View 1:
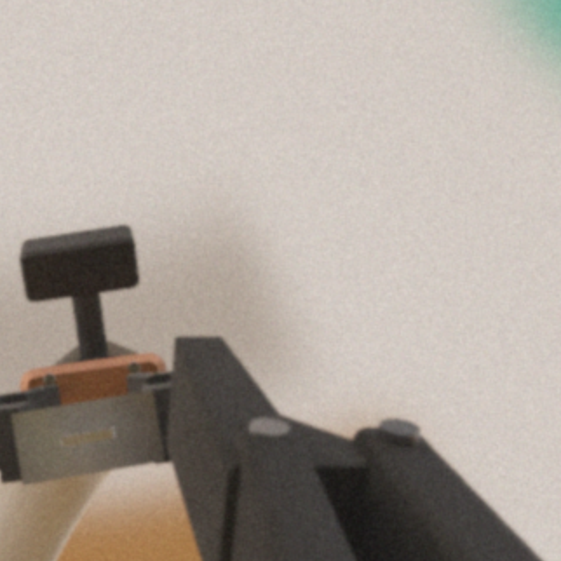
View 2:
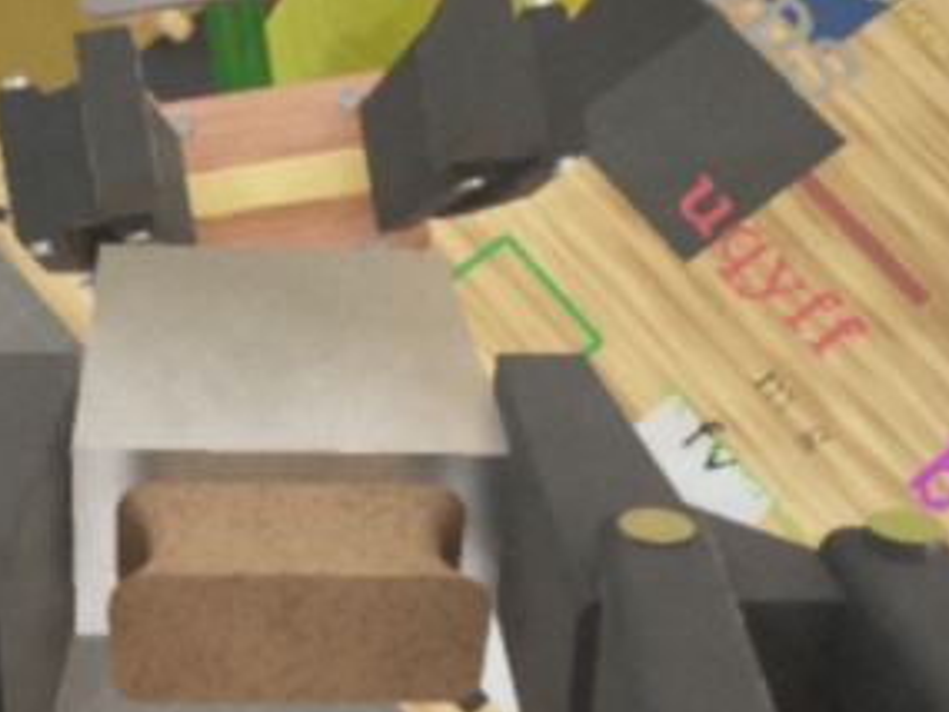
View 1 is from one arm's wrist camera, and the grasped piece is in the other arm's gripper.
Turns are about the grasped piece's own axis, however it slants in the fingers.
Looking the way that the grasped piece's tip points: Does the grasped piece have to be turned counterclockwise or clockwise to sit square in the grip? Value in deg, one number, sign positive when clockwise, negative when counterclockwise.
-2.3

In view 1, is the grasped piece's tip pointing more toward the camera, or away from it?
toward

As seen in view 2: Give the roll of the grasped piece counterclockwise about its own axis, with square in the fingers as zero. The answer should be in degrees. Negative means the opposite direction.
-2.3
